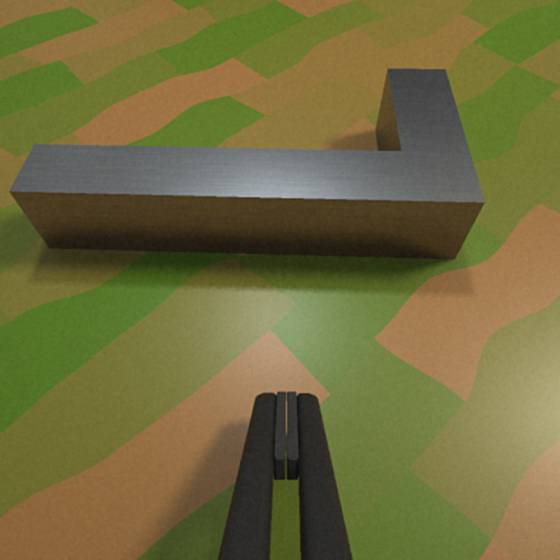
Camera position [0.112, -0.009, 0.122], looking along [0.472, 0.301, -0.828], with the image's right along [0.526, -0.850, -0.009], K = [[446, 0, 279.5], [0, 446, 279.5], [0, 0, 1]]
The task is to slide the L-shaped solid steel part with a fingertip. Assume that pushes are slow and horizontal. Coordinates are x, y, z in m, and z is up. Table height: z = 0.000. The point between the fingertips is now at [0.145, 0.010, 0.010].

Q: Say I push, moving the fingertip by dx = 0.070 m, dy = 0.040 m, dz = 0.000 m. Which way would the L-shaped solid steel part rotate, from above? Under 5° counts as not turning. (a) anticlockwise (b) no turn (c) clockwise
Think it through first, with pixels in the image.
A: The push goes from [286, 400] to [293, 179].
In the image, it goes mostly up.
The center of mass is at [294, 185]. Projected to the push's height, it's at [294, 193].
The push's line passes through the center of mass.
Pushing up, through the center of mass, slides it with almost no turn.
Answer: b
